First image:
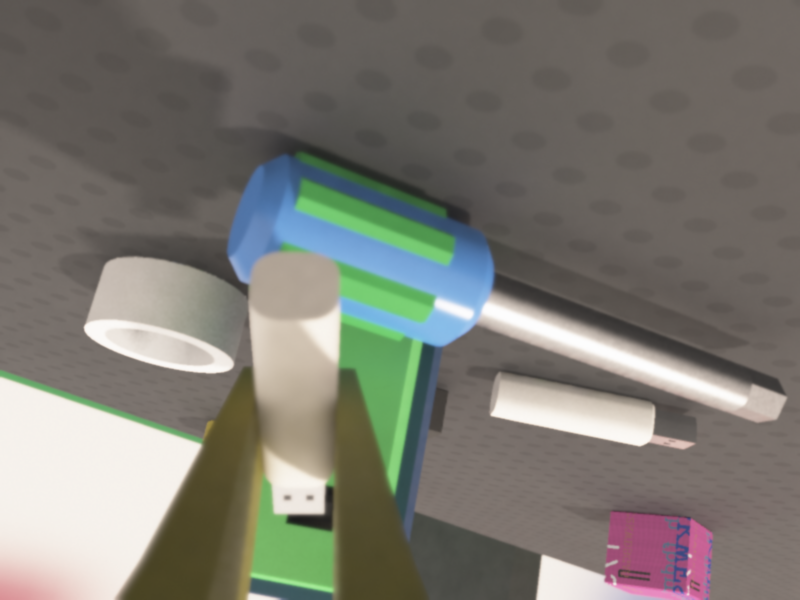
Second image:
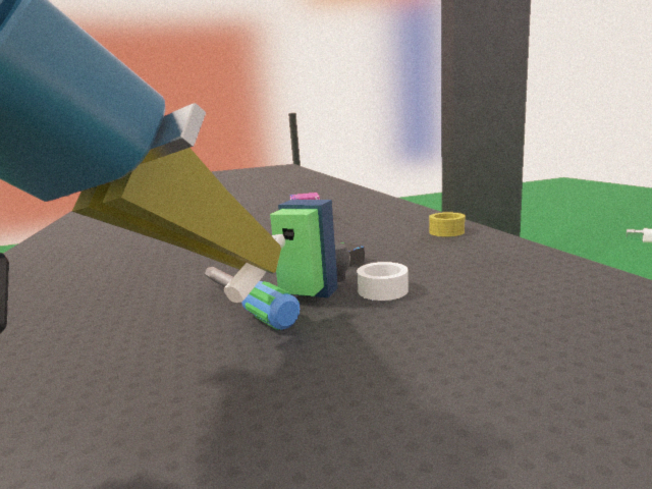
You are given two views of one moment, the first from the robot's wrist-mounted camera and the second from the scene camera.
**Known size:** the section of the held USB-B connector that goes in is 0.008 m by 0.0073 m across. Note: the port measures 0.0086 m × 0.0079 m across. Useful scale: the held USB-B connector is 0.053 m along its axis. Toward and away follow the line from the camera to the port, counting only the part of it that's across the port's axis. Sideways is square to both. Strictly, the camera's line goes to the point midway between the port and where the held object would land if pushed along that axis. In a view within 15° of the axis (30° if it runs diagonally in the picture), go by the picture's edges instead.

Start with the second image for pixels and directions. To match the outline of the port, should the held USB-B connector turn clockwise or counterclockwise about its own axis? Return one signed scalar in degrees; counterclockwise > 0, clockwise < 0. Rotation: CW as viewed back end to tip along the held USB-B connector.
-12.3
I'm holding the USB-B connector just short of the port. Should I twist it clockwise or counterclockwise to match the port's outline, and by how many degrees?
Clockwise, 12.3 degrees.
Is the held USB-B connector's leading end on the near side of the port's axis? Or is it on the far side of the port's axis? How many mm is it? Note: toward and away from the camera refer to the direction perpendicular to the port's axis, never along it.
near side, 0.2 mm
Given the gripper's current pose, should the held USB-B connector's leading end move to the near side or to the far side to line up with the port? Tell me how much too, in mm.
far side, 0.2 mm
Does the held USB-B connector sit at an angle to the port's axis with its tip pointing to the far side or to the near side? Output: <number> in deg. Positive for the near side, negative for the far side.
+13.7
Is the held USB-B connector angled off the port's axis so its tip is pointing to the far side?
no
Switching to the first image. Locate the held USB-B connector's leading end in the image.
x=300, y=493
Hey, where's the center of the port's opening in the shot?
x=313, y=505
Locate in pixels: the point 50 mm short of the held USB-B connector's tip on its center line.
x=295, y=301
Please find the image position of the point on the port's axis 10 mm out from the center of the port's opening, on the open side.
x=303, y=496
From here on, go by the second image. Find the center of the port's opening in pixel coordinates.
x=288, y=234
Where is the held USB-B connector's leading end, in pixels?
x=280, y=239
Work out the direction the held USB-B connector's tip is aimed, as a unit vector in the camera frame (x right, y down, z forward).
[0.40, -0.58, 0.71]
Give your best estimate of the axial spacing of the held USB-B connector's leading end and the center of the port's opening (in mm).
12.4 mm
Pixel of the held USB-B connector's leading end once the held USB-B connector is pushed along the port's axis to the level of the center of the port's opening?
x=288, y=234
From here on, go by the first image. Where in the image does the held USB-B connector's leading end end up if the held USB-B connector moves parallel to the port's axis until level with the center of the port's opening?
x=312, y=505
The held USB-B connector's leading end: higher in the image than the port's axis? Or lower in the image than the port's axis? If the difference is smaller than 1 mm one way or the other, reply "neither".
neither
